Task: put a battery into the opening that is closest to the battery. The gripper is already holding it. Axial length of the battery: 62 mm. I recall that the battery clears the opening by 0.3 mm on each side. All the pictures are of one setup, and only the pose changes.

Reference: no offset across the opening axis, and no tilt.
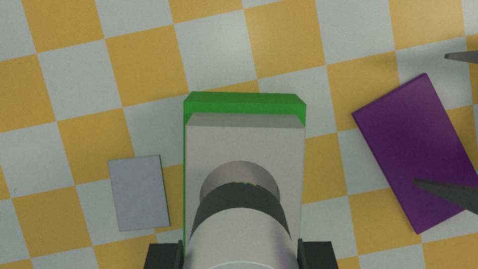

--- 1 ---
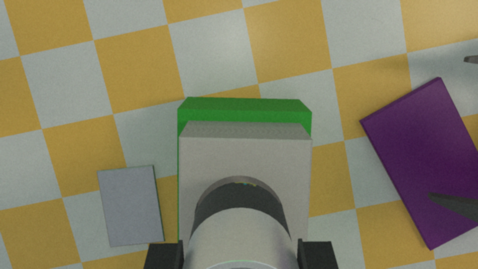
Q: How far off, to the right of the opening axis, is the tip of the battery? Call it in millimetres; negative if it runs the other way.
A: 0.2
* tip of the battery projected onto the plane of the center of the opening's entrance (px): (239, 218)

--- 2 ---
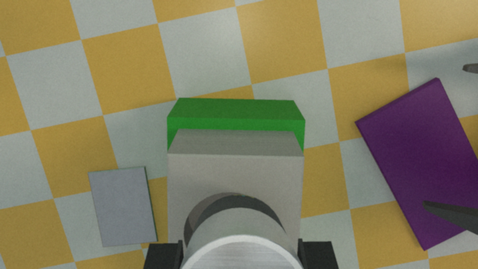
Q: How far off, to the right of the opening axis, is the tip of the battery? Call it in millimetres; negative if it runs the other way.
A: 3.4
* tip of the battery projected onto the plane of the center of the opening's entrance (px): (238, 235)

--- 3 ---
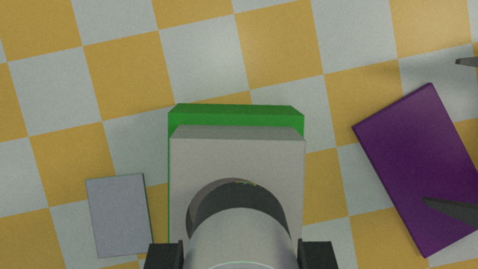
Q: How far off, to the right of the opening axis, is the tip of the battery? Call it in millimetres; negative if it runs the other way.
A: 3.0
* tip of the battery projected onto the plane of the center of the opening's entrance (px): (239, 222)

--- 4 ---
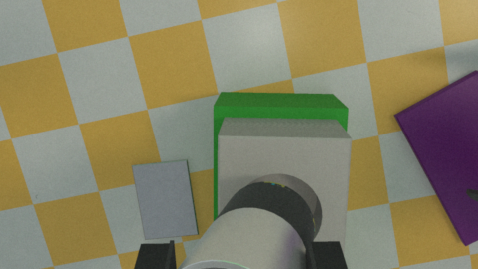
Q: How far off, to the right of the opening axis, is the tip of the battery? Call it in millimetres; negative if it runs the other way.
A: -3.5
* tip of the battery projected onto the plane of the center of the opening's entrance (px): (268, 214)

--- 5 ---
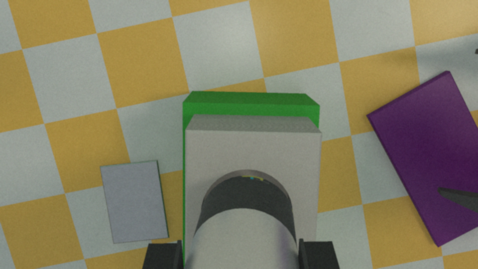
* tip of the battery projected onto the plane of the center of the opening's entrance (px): (246, 213)

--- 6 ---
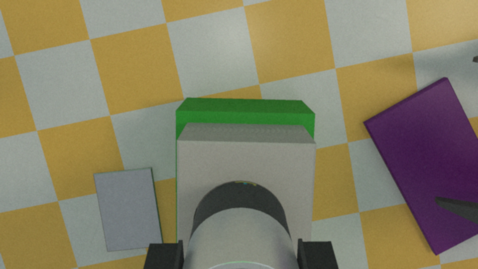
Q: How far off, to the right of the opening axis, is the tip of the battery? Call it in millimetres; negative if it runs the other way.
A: 0.1
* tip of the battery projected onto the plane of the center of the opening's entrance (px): (240, 224)

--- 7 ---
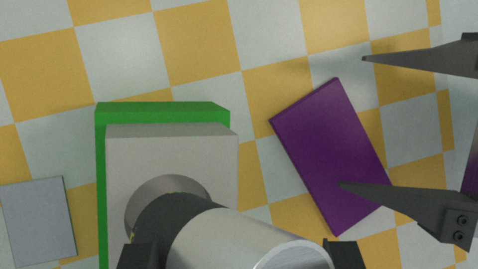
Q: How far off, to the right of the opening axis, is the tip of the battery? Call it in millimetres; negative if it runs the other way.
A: -0.9
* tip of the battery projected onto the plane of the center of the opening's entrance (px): (169, 224)
